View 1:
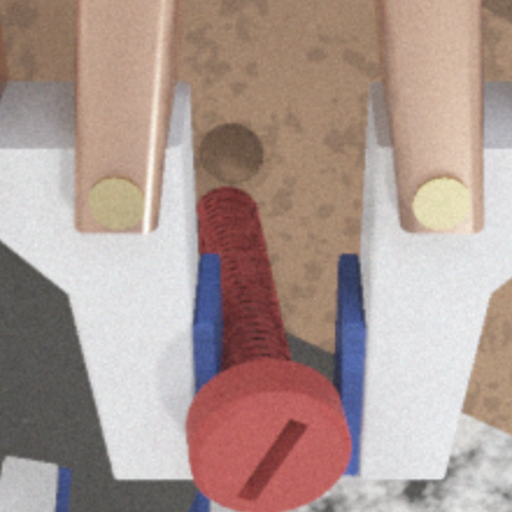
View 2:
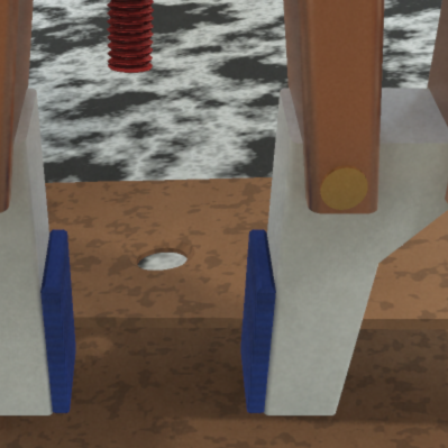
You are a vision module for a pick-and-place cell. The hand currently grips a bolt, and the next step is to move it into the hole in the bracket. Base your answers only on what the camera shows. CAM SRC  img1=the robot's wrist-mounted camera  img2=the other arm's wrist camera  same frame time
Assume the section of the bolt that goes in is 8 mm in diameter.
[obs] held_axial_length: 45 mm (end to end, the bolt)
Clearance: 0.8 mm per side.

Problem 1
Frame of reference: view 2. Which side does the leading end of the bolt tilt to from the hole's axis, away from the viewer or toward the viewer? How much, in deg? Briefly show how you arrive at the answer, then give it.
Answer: If it were straight, the bolt would be seen about 75° from end-on
It's seen about 76° from end-on
Its rear end leans 76 - 75 = 1° away from the viewer, so its leading end points toward the viewer
=> 1° toward
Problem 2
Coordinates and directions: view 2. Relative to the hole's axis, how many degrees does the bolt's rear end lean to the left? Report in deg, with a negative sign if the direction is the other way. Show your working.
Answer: Leading end at [129, 67]
10 mm back along its center line: [130, 6]
If it were straight, that would be at [122, 7]
The difference has a component of 7.4 px to the right
At about 5.95 px/mm, that's 7.4 / 5.95 = 1.2 mm
Its rear end leans asin(1.2 / 10) = 7° that way, so its leading end points to the left
=> -7
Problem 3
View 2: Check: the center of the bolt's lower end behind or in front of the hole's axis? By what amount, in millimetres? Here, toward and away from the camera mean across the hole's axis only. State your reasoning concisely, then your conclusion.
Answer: View 2: leading end at [129, 67], hole at [161, 254]
View 1: leading end at [225, 214], hole at [231, 157]
Let g be the gap along the axis, d the offset away from view 2's camera, and s the offset to the right in view 2
s ≈ -1.9 mm
In view 2 it looks 32.5 mm out along the axis: 0.9 g + 0.44 d = 32.5
In view 1 it looks 6.7 mm out along the axis: 0.46 g - 0.87 d + 0.17 s = 6.7
Solving: g = 31.8 mm, d = 8.8 mm
=> 8.8 mm behind
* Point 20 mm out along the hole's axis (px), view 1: [226, 228]
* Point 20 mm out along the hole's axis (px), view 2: [150, 150]
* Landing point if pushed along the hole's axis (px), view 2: [149, 235]
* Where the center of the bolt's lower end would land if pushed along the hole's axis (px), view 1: [233, 98]
